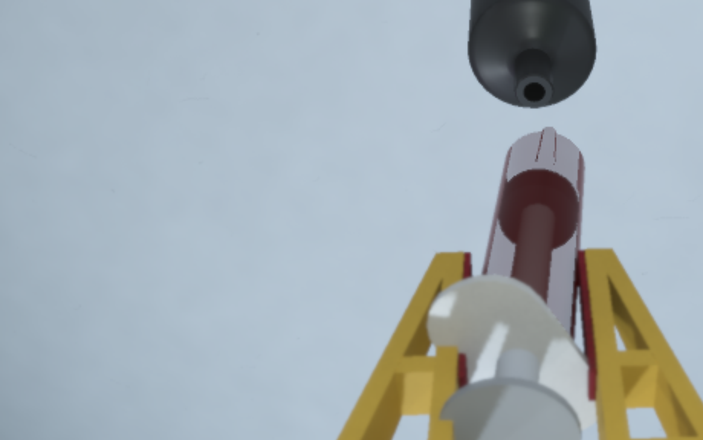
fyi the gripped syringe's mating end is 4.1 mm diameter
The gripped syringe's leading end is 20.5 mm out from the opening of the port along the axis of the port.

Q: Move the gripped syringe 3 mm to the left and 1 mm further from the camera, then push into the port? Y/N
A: No. Tilt the gripped syringe's rear end 5° to the right and 5° further from the camera, pivoting on its tip. Then make that move, and guide it straight in.
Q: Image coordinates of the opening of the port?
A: [534, 92]
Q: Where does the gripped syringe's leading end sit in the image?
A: [549, 133]
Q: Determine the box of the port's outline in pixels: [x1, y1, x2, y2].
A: [523, 82, 545, 101]
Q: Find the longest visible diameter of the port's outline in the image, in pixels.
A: 22 px
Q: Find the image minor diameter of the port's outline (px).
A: 19 px
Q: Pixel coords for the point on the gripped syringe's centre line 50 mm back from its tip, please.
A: [531, 265]
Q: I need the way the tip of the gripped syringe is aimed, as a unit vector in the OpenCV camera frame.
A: [0.05, -0.57, 0.82]
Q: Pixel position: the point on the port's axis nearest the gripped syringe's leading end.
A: [536, 138]
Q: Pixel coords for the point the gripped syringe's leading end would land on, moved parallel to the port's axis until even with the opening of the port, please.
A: [546, 87]
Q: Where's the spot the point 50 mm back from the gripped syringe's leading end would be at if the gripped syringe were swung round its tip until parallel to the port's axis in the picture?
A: [559, 283]
